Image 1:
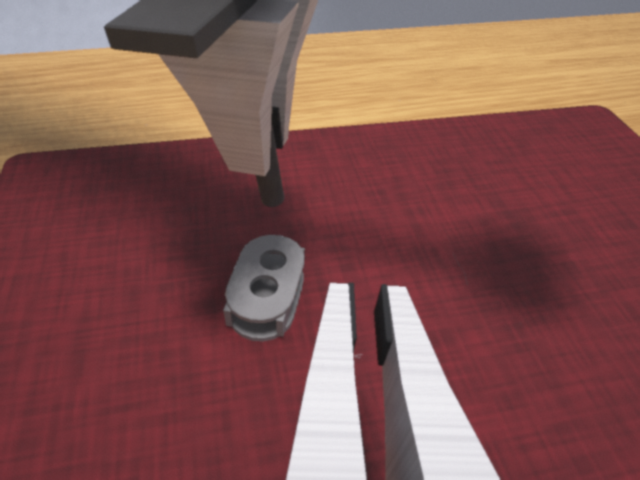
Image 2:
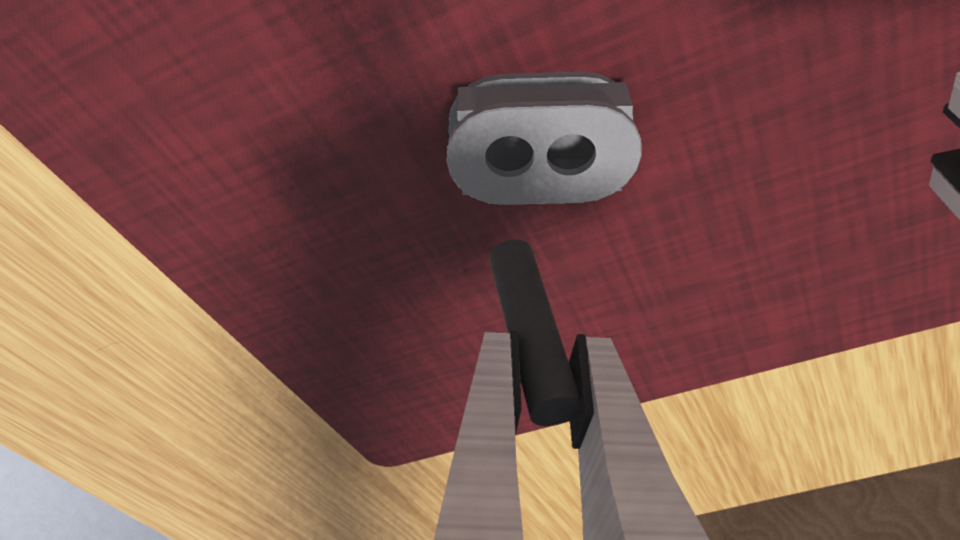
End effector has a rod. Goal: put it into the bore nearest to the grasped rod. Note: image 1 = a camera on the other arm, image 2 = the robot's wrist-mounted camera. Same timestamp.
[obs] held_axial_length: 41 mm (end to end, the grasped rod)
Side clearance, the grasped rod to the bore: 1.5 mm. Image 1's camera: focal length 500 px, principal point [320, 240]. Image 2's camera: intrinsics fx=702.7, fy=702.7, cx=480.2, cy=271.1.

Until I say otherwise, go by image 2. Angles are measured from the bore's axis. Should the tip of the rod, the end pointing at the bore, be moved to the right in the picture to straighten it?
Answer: Yes
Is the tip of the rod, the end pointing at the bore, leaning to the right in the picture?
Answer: No
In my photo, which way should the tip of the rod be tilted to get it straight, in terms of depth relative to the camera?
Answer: Away from the camera
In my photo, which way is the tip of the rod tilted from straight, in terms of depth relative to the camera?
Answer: Toward the camera
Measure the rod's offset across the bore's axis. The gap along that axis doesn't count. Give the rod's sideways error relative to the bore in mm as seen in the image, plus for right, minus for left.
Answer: -0.9 mm
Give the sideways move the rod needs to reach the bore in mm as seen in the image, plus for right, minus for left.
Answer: +0.9 mm
